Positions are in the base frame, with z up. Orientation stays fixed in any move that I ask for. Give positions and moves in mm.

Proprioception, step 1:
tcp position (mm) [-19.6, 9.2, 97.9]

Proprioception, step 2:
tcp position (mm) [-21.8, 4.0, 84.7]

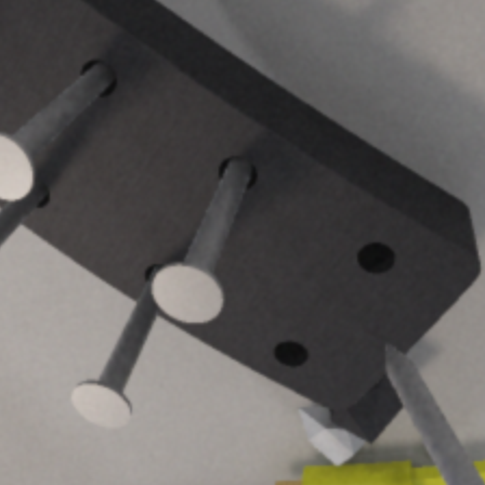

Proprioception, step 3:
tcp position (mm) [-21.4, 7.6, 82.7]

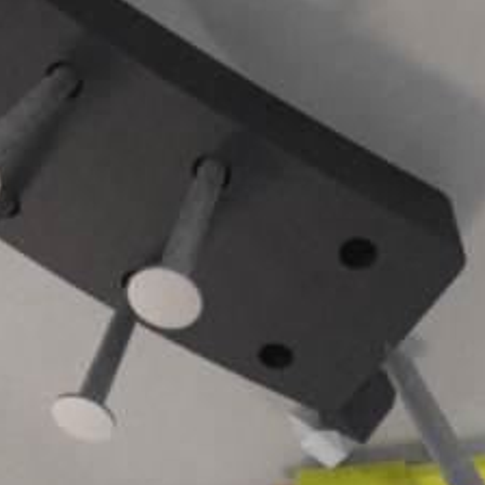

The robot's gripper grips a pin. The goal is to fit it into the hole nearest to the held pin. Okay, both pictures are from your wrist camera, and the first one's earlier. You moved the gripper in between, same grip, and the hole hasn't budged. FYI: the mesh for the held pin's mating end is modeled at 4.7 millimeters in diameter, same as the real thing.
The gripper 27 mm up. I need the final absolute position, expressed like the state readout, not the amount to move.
[-21.4, 7.6, 109.7]
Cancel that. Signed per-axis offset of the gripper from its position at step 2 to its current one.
[0.4, 3.6, -2.0]
